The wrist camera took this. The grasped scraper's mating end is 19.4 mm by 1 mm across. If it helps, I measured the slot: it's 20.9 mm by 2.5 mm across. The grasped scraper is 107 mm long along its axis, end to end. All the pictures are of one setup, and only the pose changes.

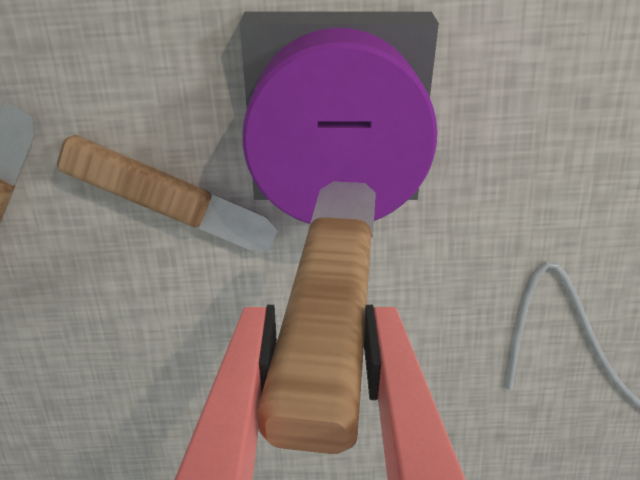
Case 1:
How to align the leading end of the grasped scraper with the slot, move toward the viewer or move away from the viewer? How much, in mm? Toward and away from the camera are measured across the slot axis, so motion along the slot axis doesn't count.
toward, 12.7 mm

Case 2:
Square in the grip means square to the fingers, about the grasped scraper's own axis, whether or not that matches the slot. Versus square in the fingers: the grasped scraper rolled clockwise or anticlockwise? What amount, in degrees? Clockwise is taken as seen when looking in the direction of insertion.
0°

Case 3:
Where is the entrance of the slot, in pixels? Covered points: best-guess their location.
(344, 125)

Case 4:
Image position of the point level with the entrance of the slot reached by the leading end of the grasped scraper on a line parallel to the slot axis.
(346, 155)

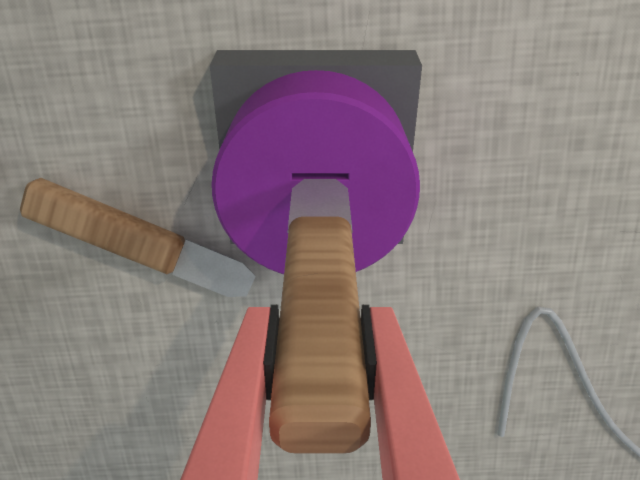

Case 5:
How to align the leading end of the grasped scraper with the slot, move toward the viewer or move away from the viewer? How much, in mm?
0.0 mm

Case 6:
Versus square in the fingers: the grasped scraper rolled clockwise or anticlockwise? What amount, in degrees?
0°

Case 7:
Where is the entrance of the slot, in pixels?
(319, 176)

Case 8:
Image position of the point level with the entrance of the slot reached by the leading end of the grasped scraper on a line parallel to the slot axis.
(320, 176)

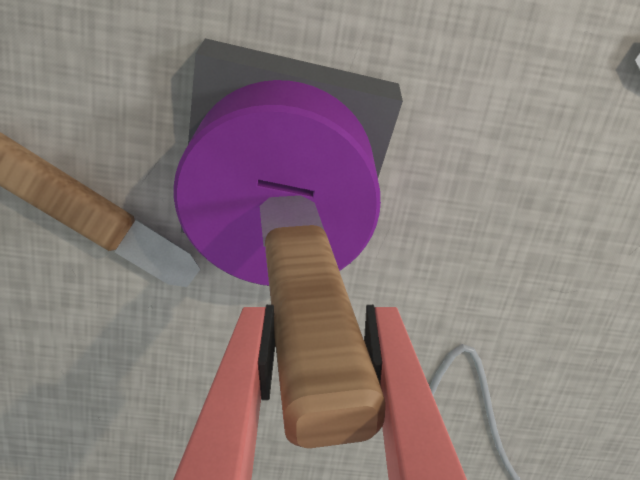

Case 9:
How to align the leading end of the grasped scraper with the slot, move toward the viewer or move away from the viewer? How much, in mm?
toward, 2.0 mm

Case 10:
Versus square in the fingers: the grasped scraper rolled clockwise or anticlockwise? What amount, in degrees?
0°

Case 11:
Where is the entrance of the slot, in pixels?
(285, 188)

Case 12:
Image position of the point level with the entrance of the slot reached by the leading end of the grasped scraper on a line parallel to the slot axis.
(285, 193)

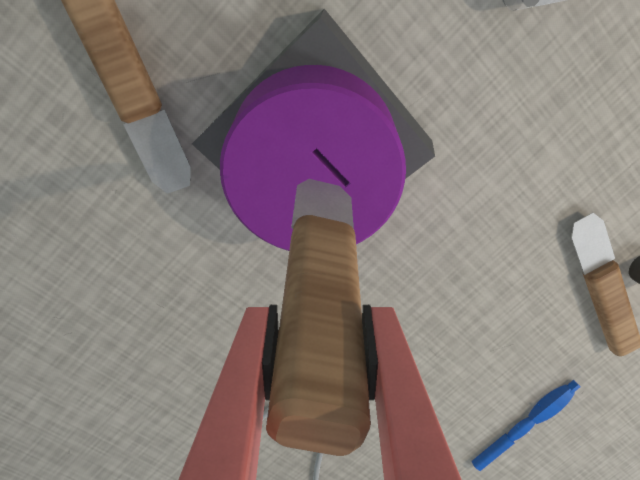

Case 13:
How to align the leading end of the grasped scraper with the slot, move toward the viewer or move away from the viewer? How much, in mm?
away, 5.9 mm

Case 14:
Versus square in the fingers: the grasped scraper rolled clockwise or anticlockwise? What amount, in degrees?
clockwise, 14°

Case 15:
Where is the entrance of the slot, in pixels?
(331, 168)

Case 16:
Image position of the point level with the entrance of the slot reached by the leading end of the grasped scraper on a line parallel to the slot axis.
(324, 155)

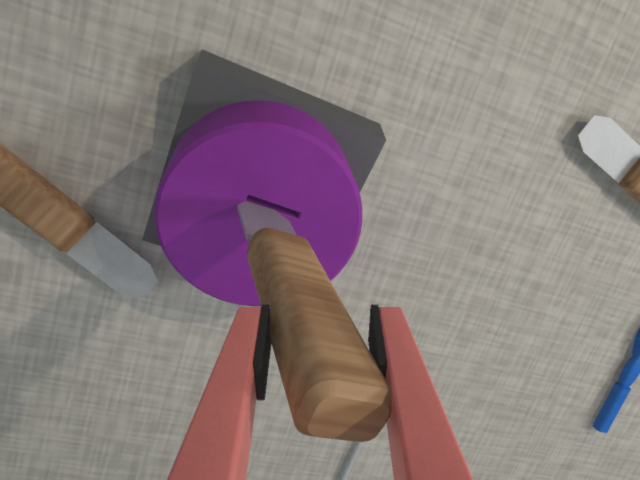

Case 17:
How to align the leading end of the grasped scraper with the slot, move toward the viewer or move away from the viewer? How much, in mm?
away, 1.3 mm

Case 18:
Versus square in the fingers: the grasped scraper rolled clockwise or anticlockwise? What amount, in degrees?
clockwise, 24°

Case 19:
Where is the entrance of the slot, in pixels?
(273, 207)

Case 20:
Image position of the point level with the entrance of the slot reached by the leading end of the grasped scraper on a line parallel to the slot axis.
(260, 204)
